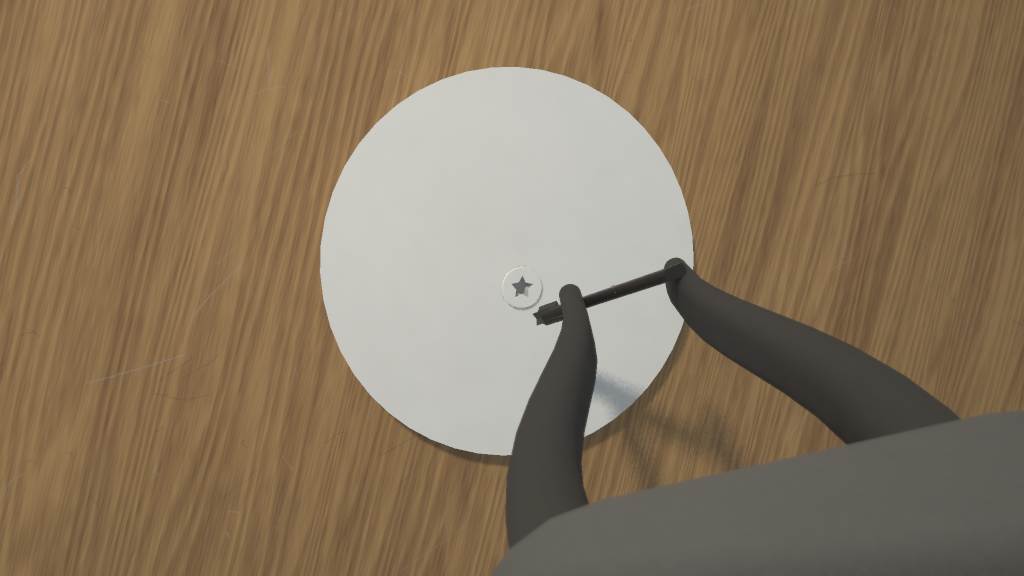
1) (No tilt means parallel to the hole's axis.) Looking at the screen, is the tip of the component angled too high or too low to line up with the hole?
Too low

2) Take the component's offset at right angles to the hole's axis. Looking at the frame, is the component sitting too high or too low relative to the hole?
Too low

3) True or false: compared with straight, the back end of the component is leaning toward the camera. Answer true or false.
false

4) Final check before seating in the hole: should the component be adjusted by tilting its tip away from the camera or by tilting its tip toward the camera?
It should be adjusted by tilting its tip 15° away from the camera.
